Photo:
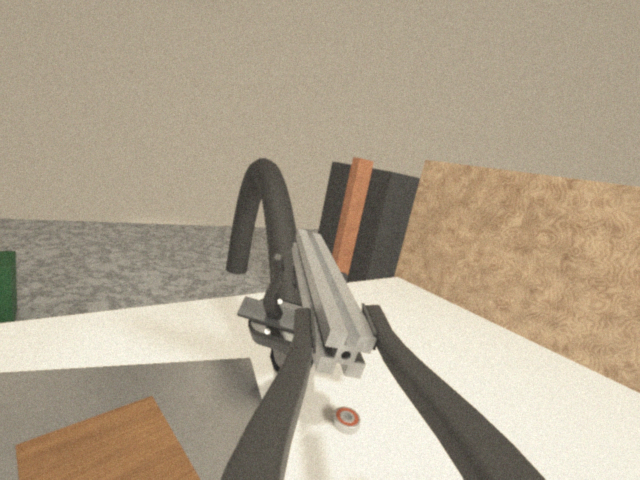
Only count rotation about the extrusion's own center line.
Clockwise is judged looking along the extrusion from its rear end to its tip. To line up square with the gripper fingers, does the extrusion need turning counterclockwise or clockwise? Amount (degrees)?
Counterclockwise, 19 deg
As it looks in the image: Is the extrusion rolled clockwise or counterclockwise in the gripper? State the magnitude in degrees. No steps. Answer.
Clockwise, 19 deg
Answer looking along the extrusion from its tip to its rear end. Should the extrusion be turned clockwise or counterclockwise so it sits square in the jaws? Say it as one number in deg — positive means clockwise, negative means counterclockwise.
+19
